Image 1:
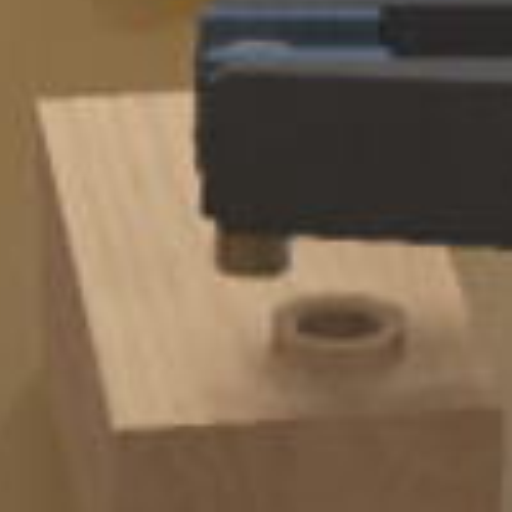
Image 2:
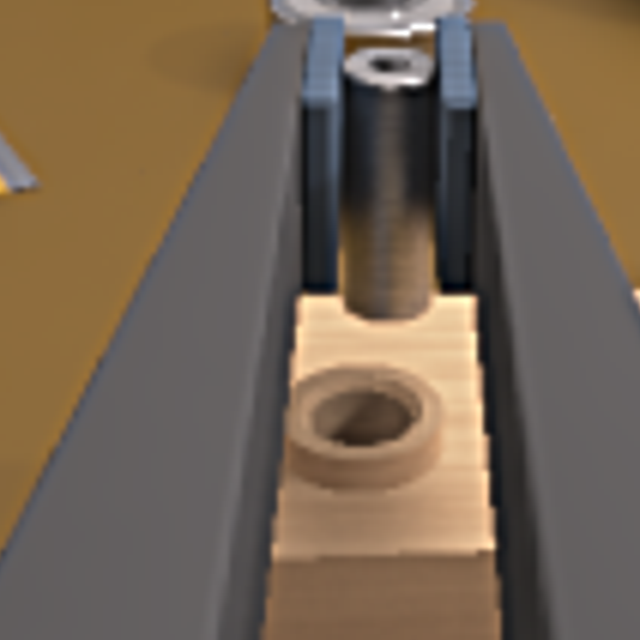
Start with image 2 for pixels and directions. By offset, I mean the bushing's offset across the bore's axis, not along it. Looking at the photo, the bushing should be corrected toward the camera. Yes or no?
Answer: Yes

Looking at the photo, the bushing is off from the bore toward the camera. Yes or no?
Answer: No

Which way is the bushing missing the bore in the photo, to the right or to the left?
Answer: It's missing it to the right.

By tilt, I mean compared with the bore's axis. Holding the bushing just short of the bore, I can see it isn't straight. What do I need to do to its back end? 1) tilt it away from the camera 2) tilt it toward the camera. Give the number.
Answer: 1

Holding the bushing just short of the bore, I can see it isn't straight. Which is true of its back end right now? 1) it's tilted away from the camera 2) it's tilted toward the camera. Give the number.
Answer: 2

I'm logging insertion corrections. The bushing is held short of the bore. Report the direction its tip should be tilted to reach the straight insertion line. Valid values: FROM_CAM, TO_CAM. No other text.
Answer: TO_CAM
